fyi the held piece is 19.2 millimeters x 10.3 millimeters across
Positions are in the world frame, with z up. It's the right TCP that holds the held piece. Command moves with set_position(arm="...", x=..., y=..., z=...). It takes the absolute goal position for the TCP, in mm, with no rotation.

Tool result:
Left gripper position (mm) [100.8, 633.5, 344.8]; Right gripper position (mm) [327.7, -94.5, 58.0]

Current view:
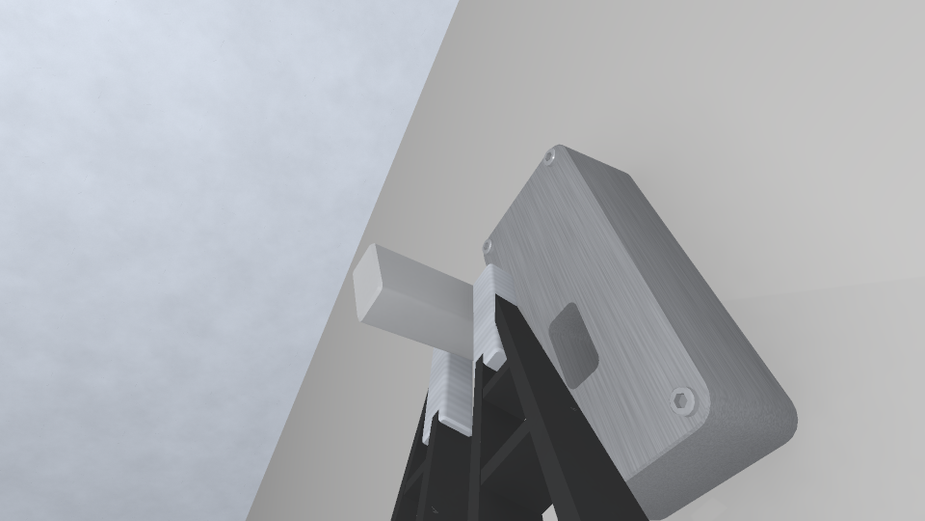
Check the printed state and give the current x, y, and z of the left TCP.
[100.8, 633.5, 344.8]
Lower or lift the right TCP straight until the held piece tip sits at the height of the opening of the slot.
set_position(arm="right", x=327.7, y=-94.5, z=43.9)
